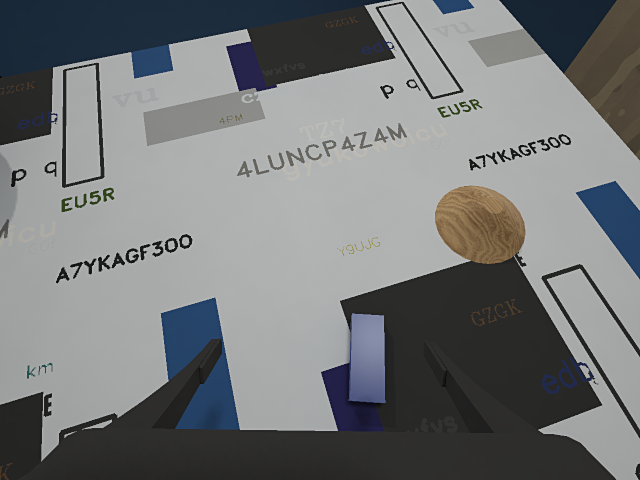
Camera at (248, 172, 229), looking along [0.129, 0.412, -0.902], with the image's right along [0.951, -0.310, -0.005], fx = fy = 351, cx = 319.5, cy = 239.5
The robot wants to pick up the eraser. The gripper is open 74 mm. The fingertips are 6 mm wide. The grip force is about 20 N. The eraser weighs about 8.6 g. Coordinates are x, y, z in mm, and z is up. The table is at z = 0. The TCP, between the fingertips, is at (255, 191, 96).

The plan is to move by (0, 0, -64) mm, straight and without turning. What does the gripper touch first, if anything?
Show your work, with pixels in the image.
Path of the gripper's tip: (322, 346) to (322, 365)
Height above the table: 96 mm to 33 mm
Nothing is in the way.
Answer: Nothing

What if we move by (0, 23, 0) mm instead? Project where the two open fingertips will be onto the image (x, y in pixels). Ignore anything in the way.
(210, 288) and (398, 290)

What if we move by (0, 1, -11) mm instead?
(228, 346) and (415, 348)

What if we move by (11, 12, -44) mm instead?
(261, 329) and (410, 331)

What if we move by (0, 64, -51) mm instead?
(223, 250) and (352, 251)

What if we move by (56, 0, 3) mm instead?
(364, 297) and (559, 299)

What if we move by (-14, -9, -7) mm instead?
(193, 383) and (394, 385)

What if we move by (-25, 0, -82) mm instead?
(215, 382) and (345, 384)
